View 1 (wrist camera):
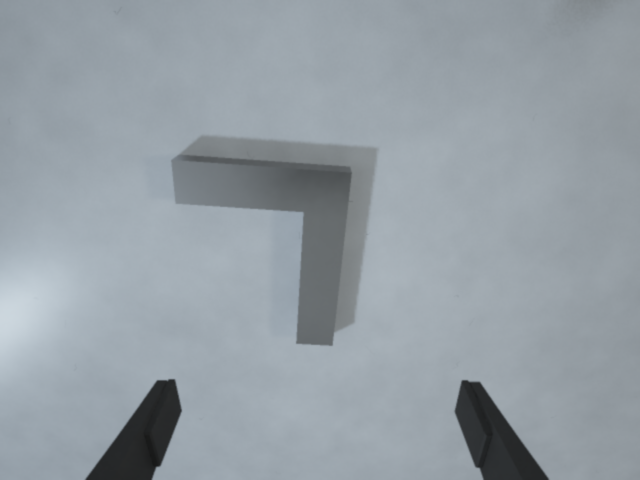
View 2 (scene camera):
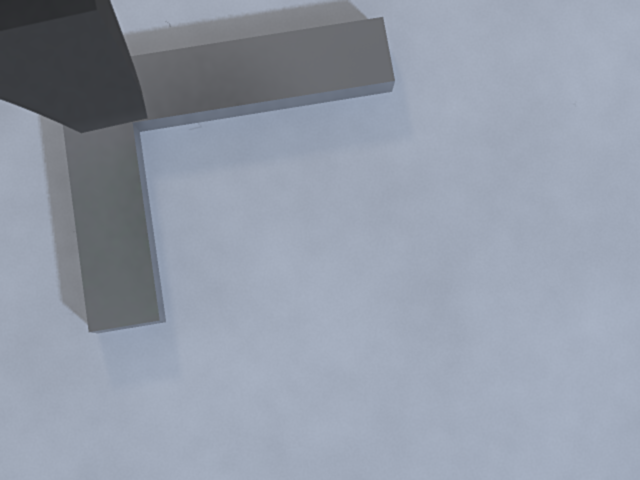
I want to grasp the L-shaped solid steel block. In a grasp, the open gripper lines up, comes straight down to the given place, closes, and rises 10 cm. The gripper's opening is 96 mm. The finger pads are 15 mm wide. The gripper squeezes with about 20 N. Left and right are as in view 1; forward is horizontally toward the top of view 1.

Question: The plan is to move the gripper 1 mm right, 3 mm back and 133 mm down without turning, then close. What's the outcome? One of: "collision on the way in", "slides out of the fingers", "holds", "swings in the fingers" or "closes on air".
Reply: holds

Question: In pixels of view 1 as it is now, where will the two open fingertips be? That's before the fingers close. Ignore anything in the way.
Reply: (248, 236) and (393, 237)

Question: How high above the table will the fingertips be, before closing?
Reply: 9 mm

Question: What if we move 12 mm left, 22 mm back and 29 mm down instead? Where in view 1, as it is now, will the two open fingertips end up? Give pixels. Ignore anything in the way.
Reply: (182, 376) and (401, 377)

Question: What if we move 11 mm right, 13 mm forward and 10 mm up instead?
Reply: (197, 389) and (509, 390)

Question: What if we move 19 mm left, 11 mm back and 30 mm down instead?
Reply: (162, 356) and (386, 357)

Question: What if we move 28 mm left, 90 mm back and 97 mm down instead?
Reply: (206, 375) and (348, 376)

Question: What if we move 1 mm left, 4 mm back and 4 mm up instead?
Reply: (174, 412) and (456, 413)

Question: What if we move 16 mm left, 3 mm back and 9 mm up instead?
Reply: (122, 424) and (416, 425)

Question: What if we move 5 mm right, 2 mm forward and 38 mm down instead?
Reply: (220, 319) and (441, 320)

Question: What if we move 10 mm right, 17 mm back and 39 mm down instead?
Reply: (236, 352) and (446, 353)
